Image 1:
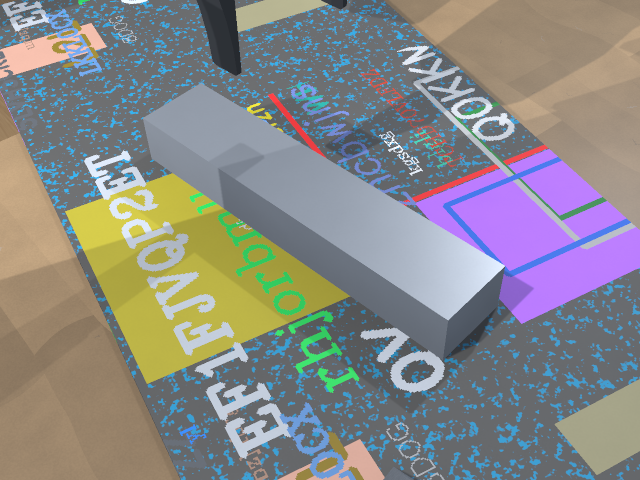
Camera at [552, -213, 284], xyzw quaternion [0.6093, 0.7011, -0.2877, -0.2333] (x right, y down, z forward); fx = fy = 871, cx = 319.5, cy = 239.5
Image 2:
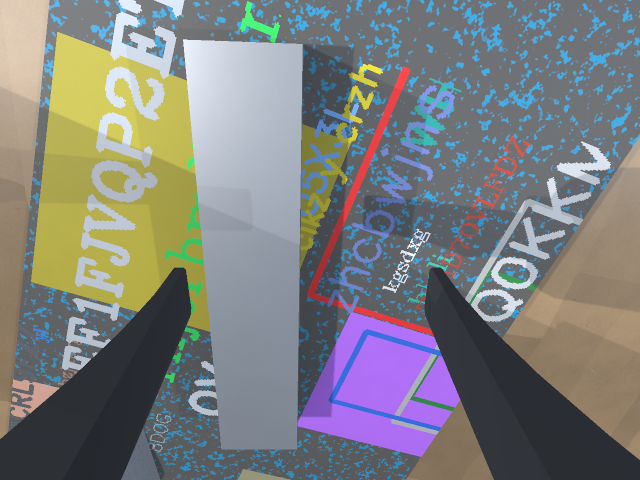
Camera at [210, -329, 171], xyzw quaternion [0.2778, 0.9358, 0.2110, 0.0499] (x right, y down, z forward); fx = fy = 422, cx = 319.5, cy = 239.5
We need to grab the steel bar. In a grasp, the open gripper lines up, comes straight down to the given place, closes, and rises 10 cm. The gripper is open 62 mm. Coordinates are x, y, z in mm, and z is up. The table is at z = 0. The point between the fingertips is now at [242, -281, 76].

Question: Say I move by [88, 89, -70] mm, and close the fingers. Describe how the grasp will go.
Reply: It swings in the fingers, since they grip too far from its center of mass.

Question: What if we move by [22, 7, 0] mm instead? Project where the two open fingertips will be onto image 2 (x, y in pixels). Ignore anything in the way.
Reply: [142, 345] and [366, 344]

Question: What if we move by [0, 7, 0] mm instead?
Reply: [206, 308] and [438, 307]

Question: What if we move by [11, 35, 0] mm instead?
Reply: [237, 393] and [445, 391]
